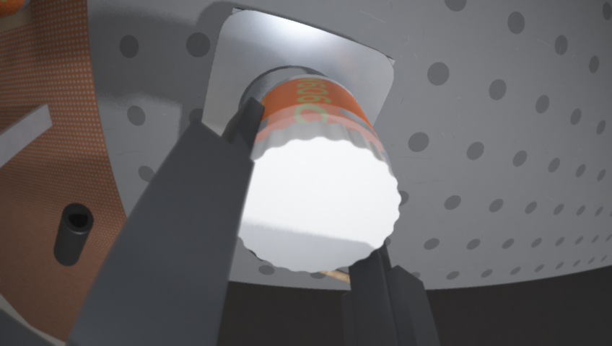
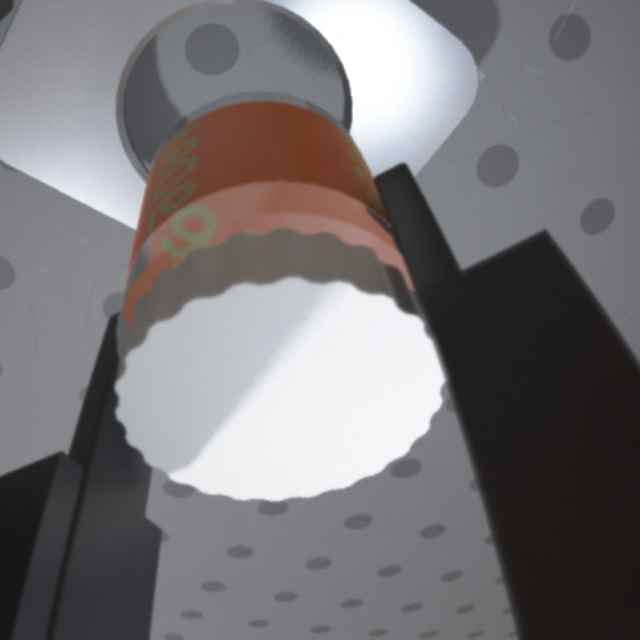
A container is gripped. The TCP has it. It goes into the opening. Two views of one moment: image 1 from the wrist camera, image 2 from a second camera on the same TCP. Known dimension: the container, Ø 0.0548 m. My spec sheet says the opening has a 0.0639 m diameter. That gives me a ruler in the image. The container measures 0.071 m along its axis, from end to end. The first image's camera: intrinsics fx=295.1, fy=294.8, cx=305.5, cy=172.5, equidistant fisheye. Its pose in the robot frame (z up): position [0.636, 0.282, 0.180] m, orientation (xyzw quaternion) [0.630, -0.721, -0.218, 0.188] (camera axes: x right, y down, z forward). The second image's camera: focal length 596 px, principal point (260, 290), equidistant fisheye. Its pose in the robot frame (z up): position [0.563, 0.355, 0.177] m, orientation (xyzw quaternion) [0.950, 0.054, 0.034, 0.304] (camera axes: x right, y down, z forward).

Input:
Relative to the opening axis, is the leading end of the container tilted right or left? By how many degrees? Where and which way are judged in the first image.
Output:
left, 2°
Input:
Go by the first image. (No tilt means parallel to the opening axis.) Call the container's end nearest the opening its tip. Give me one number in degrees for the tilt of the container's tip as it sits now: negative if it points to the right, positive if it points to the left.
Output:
+2°
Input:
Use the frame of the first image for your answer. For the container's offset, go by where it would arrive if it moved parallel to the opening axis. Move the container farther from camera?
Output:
Yes
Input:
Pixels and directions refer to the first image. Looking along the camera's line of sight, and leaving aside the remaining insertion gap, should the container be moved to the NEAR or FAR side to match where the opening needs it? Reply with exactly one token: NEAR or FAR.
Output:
FAR
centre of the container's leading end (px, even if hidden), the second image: (257, 192)
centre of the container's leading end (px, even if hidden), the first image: (308, 126)
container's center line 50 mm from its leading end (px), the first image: (312, 179)
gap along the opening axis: 27.7 mm
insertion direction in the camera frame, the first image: [0.00, -0.55, 0.83]
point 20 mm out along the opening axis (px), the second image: (233, 140)
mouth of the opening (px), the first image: (292, 120)
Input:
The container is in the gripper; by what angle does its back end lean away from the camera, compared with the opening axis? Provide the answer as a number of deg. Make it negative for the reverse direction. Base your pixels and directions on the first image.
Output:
-2
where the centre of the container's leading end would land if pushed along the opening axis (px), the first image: (307, 107)
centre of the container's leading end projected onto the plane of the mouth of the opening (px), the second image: (255, 150)
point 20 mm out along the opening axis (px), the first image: (291, 134)
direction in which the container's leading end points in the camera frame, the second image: [-0.06, -0.61, 0.79]
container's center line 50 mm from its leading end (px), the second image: (273, 325)
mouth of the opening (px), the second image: (234, 115)
